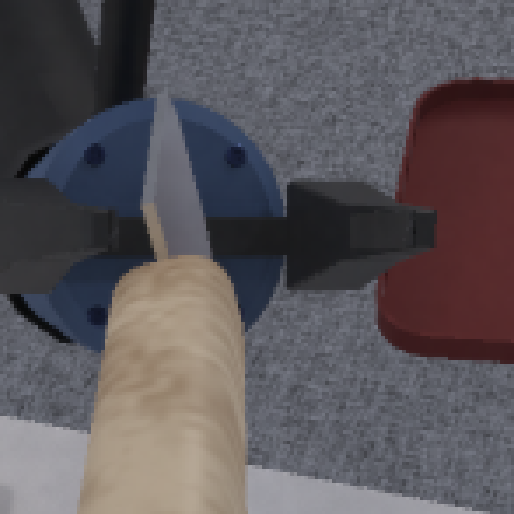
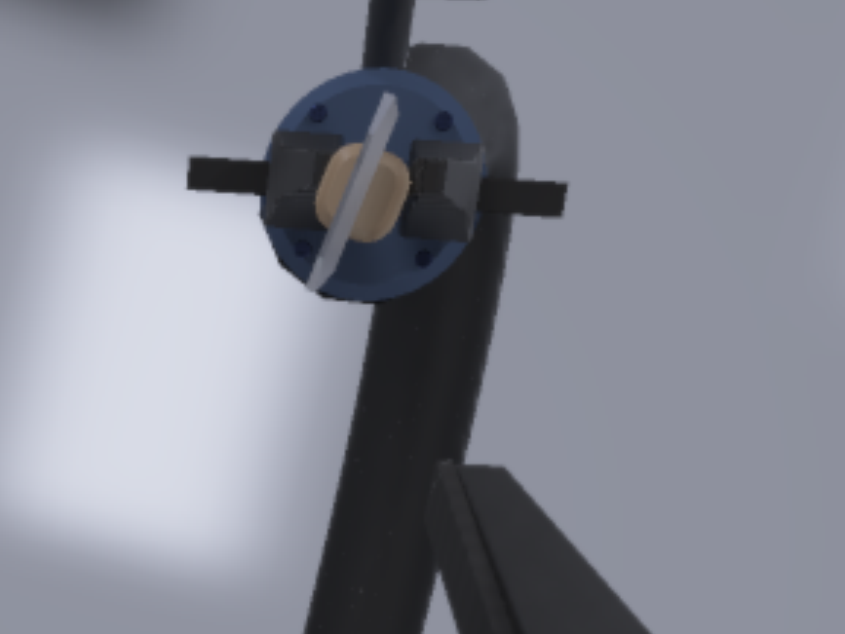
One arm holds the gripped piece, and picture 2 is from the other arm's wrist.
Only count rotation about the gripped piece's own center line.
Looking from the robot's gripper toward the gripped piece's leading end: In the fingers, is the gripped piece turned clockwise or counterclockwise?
Counterclockwise

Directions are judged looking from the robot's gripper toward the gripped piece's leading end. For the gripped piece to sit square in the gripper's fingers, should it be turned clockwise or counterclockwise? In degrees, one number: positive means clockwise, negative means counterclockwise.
15.8

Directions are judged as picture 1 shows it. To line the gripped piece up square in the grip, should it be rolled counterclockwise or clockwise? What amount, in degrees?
15.8 deg clockwise

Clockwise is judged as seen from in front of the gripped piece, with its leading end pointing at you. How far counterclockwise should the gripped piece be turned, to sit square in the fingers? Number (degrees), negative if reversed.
15.8
